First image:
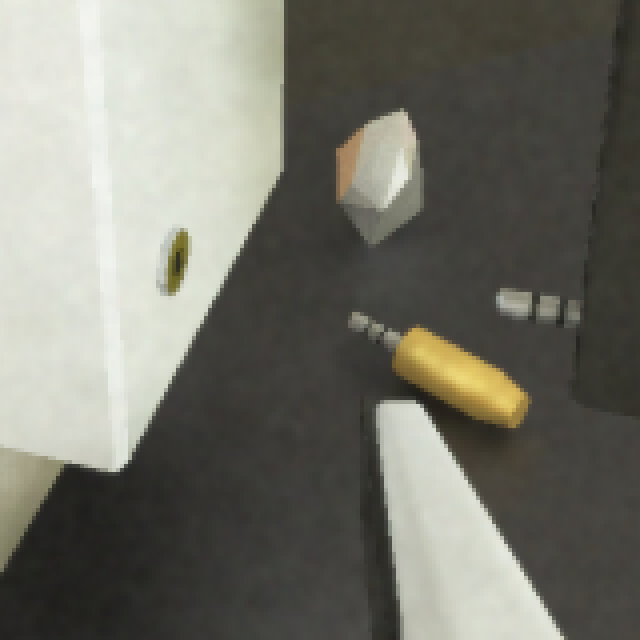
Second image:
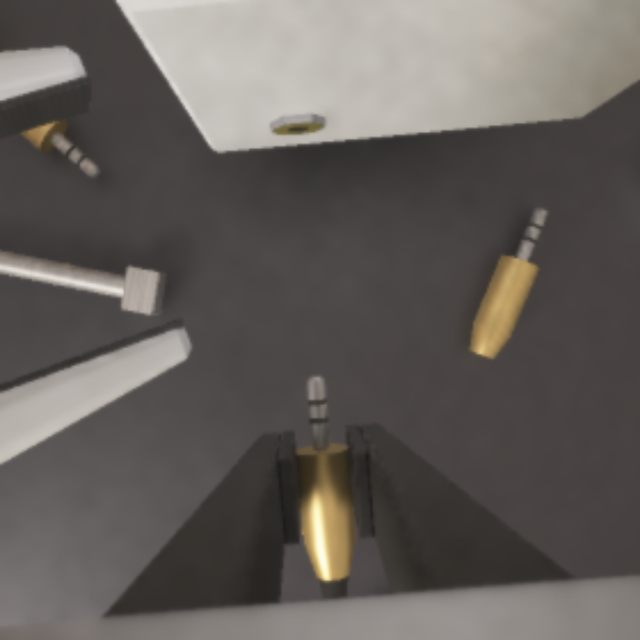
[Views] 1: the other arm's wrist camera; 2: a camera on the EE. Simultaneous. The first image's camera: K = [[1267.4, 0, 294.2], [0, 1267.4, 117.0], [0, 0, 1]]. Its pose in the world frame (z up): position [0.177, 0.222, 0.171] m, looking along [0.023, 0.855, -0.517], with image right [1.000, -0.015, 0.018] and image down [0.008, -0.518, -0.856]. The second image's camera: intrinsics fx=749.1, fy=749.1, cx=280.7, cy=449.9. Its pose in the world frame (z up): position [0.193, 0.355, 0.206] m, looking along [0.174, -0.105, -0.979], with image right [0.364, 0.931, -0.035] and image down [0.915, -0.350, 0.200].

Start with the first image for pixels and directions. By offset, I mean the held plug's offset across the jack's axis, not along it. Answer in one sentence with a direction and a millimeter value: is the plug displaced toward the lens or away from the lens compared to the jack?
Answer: It is displaced 3 mm toward the lens.

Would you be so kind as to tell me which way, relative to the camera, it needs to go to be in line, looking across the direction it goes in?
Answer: Away from the camera

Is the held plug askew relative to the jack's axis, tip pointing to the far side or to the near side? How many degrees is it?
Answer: Near side, 1 degree

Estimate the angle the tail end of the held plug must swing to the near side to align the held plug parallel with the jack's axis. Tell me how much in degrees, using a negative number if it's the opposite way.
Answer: 1
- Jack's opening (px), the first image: (177, 262)
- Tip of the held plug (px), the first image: (498, 301)
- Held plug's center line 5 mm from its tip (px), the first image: (536, 307)
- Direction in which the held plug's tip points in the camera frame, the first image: [-0.97, -0.15, 0.21]
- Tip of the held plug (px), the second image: (315, 376)
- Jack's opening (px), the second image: (298, 128)
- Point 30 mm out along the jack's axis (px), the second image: (310, 297)
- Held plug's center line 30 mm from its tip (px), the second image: (328, 529)
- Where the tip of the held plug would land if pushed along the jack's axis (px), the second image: (296, 124)
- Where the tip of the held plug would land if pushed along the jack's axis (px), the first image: (176, 240)
